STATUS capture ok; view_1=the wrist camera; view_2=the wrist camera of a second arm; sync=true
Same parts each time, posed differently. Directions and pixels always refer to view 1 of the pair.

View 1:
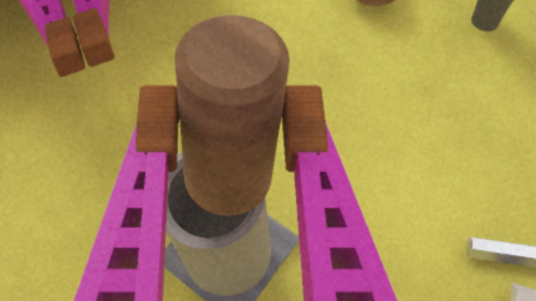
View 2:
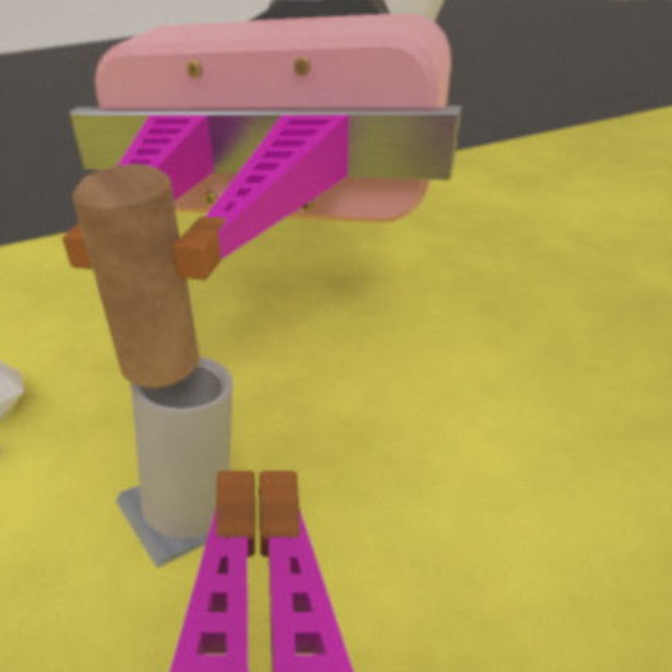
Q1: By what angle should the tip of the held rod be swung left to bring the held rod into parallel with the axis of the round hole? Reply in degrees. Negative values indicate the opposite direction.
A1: -7
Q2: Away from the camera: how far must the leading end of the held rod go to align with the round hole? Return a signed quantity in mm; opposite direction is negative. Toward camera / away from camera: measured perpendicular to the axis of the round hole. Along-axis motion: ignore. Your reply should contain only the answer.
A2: -0.8
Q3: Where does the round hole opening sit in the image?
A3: (209, 193)
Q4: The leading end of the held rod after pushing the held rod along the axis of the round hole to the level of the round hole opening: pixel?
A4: (229, 184)
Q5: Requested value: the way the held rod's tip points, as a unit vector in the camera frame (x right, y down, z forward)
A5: [0.00, 0.62, 0.78]

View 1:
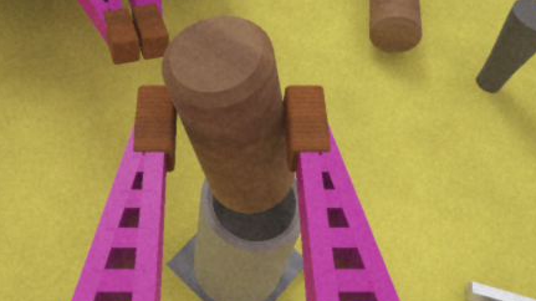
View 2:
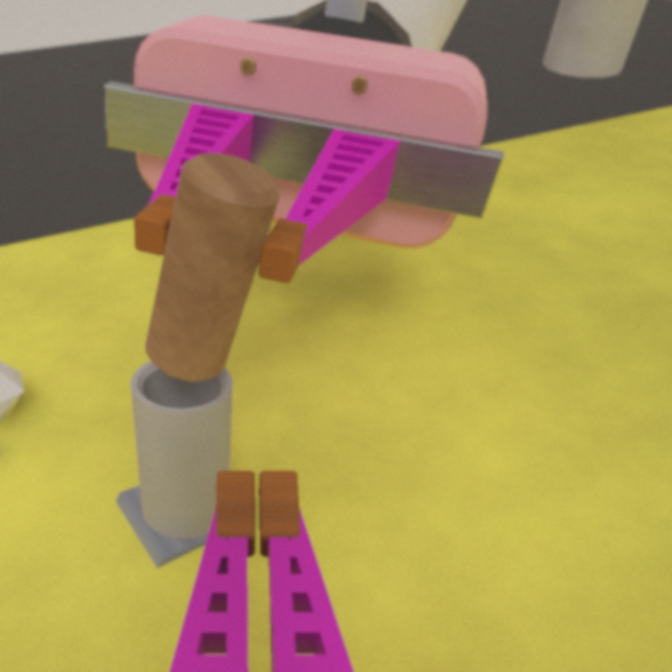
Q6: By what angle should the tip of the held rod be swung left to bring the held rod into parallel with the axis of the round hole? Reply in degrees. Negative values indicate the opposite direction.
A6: 14
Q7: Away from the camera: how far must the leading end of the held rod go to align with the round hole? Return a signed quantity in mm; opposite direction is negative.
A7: -1.5
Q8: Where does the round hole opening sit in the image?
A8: (254, 198)
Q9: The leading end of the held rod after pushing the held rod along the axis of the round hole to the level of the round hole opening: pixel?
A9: (248, 190)
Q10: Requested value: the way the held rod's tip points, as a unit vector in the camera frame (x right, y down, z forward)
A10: [0.18, 0.60, 0.78]

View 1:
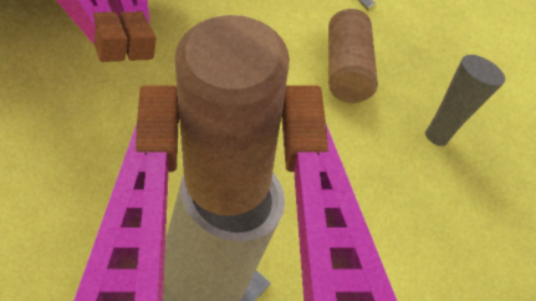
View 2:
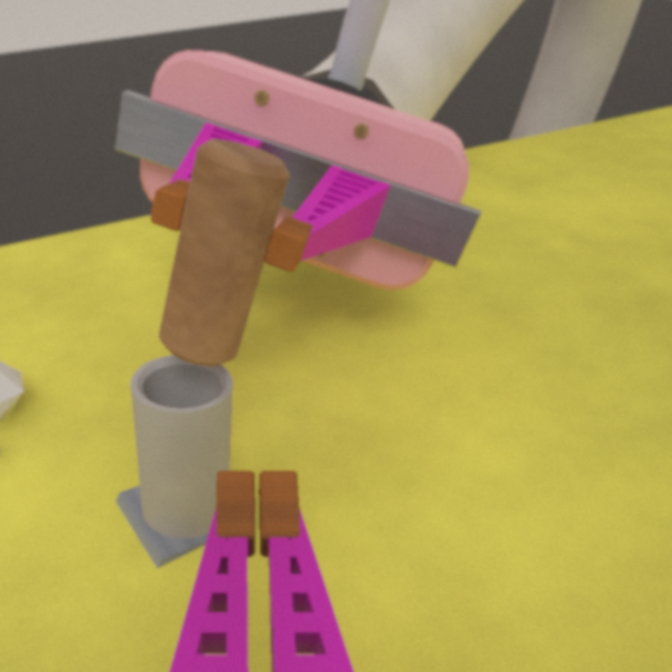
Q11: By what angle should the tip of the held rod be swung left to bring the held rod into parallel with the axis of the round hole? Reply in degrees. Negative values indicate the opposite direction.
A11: 8
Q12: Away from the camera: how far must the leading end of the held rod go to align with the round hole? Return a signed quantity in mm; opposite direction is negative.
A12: 3.5
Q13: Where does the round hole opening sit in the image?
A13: (233, 192)
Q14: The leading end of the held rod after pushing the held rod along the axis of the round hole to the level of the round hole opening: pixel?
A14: (220, 199)
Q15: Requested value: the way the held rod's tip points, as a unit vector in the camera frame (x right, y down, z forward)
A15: [0.00, 0.62, 0.78]
